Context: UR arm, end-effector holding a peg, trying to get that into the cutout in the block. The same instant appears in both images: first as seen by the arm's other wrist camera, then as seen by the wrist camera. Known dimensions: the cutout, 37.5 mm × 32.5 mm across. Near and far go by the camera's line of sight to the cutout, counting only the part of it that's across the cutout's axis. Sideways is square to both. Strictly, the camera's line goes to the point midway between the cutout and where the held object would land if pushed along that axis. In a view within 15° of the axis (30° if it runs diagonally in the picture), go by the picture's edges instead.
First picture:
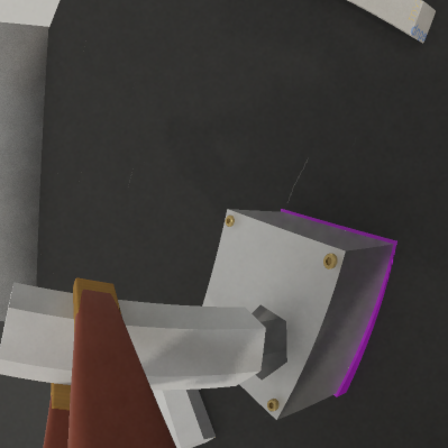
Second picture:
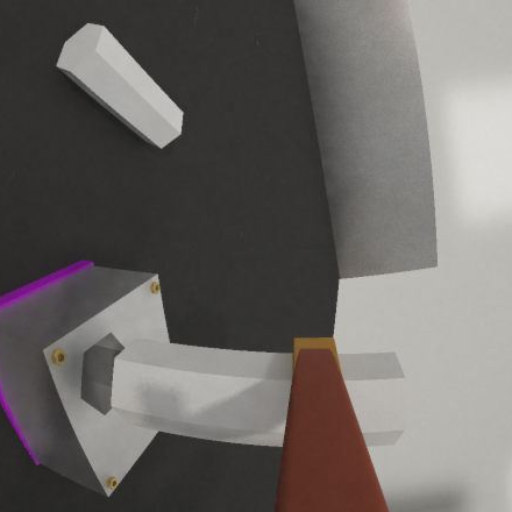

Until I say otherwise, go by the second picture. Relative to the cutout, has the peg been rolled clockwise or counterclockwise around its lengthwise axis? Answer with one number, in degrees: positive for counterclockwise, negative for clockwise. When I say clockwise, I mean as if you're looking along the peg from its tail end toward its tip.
-4
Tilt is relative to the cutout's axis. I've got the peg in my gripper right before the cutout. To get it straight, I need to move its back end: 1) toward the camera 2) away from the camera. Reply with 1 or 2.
1
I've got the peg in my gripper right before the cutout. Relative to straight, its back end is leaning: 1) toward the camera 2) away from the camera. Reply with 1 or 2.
2
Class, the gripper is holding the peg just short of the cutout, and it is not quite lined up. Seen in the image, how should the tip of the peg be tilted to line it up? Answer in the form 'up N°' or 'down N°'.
up 3°
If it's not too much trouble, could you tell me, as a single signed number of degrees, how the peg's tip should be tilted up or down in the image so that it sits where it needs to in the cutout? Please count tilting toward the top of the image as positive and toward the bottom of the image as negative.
+3°
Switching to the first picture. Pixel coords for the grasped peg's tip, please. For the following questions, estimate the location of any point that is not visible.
(241, 346)
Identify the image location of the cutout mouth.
(261, 342)
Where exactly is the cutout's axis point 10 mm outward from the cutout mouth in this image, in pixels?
(246, 346)
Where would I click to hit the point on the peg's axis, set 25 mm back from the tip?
(192, 348)
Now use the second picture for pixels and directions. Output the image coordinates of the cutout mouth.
(107, 374)
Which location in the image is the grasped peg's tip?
(131, 381)
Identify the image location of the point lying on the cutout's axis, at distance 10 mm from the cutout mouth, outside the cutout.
(126, 379)
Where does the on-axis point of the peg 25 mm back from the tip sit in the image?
(190, 391)
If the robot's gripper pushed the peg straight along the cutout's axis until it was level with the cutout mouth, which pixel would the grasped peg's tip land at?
(107, 374)
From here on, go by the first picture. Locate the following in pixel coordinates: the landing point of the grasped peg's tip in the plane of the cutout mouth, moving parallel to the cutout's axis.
(261, 342)
